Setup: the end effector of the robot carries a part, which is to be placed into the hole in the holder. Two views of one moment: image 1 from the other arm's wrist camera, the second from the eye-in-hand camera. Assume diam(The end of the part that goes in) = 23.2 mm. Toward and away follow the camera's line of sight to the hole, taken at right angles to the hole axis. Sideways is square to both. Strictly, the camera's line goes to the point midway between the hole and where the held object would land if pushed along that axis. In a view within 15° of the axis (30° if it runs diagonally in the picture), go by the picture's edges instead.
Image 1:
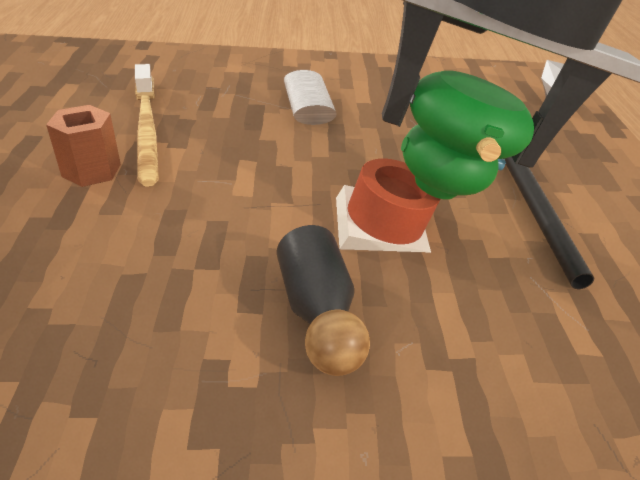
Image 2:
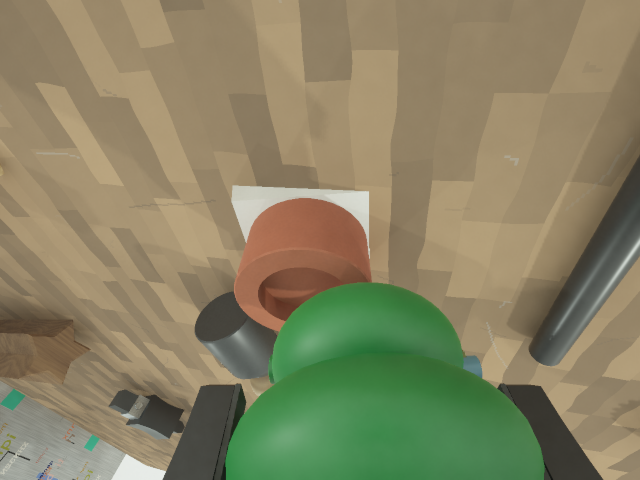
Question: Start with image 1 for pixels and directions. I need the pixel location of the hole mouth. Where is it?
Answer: [401, 182]
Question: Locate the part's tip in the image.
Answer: [434, 187]
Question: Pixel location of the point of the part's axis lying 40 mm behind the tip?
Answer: [474, 106]
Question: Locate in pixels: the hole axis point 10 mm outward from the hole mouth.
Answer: [409, 164]
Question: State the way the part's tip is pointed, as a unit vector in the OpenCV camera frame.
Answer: [-0.29, 0.78, 0.55]
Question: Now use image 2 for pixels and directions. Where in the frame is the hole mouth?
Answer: [303, 298]
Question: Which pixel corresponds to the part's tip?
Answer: [358, 308]
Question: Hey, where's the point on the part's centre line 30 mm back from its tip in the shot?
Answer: [372, 427]
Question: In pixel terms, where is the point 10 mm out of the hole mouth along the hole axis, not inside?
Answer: [301, 330]
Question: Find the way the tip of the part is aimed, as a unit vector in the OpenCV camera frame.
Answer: [0.00, -0.60, 0.80]
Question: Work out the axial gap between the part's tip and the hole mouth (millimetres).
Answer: 2 mm
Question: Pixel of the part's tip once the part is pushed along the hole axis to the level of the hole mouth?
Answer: [358, 301]
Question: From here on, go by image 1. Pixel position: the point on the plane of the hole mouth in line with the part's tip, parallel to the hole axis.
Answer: [432, 192]
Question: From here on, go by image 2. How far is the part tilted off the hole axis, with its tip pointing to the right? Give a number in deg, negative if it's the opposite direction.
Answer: -1
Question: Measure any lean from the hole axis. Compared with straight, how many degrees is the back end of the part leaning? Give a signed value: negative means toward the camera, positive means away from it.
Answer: -5°
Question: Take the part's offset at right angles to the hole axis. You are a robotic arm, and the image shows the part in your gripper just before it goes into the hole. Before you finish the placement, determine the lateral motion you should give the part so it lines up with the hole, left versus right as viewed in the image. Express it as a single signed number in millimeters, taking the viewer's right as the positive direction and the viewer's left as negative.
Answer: -15 mm
